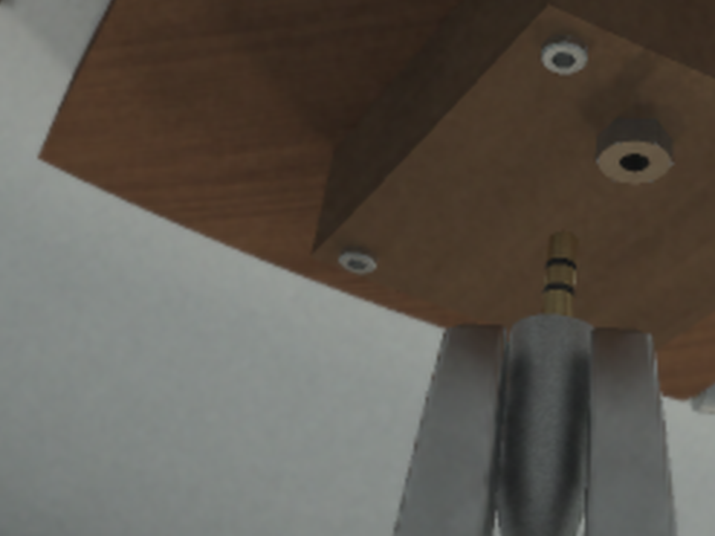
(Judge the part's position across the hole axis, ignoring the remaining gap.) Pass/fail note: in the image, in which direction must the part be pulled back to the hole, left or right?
Right
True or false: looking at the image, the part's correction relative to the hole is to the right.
True
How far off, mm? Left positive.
8 mm
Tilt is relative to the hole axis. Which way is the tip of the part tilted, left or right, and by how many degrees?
Right, 2 degrees
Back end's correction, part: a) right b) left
a
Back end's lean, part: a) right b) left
b
